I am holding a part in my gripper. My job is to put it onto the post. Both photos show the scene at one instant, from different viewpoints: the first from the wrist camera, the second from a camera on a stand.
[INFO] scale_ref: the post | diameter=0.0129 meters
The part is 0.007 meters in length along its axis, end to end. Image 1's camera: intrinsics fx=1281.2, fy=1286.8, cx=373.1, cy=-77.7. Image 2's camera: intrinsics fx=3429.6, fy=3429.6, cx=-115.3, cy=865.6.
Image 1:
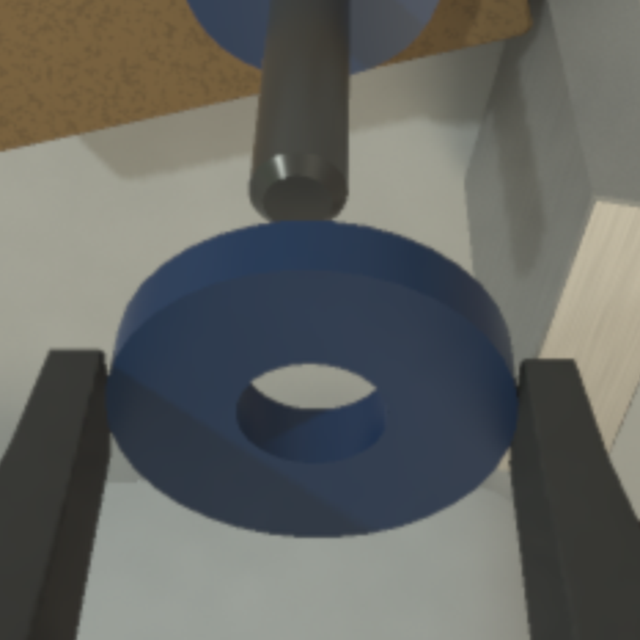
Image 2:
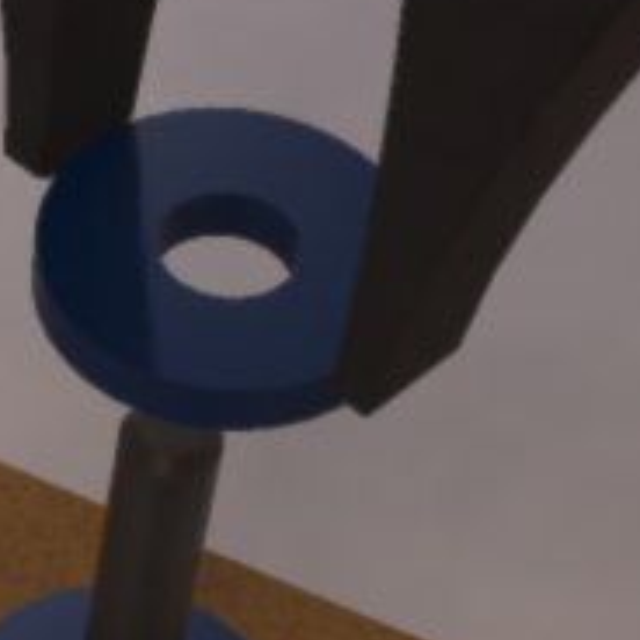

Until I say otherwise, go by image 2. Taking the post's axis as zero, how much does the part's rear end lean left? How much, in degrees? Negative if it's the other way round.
2
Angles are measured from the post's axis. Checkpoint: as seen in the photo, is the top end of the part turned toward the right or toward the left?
left
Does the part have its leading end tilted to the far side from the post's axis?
yes
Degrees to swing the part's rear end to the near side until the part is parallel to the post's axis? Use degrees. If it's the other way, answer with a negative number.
-2
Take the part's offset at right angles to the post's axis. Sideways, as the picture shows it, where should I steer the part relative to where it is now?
Further left
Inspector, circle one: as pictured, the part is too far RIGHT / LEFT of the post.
Right
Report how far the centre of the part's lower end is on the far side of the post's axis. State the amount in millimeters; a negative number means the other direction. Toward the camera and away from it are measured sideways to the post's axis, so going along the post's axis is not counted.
-1.6
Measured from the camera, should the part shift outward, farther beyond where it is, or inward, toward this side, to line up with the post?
Outward
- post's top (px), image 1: [297, 202]
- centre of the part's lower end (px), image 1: [314, 361]
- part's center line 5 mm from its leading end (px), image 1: [312, 399]
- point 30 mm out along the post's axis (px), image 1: [285, 394]
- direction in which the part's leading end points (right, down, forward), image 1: [0.01, -0.53, 0.85]
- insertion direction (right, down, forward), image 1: [-0.01, -0.49, 0.87]
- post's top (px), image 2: [173, 426]
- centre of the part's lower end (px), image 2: [222, 287]
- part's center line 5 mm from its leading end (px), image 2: [227, 256]
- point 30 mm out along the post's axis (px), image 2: [207, 245]
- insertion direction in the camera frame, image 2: [-0.06, 0.58, 0.81]
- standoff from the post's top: 25.5 mm
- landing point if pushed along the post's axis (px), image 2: [192, 440]
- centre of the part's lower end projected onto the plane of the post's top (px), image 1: [321, 202]
